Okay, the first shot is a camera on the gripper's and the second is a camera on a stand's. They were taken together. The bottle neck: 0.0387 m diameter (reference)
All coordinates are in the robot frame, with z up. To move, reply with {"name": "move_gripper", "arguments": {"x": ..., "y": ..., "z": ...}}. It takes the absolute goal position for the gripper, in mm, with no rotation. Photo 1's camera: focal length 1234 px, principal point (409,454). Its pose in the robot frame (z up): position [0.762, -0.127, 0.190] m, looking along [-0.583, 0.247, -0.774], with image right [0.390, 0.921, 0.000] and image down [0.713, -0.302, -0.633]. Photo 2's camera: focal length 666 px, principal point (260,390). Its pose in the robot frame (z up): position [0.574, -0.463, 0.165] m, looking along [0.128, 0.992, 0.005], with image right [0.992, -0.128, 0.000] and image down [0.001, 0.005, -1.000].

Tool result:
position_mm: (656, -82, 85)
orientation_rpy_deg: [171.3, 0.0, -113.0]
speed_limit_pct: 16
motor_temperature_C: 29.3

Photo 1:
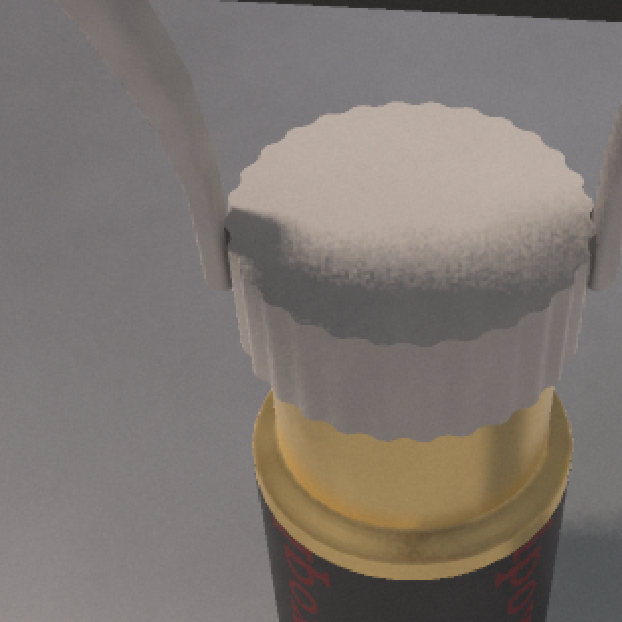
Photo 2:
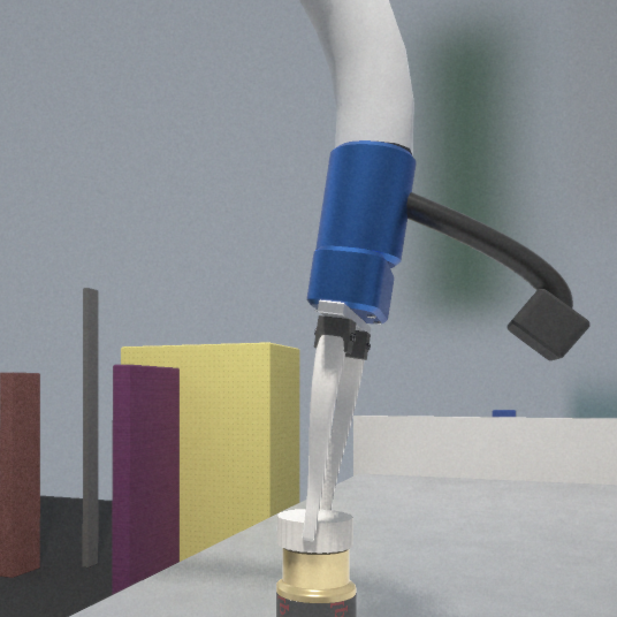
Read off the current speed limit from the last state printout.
16%
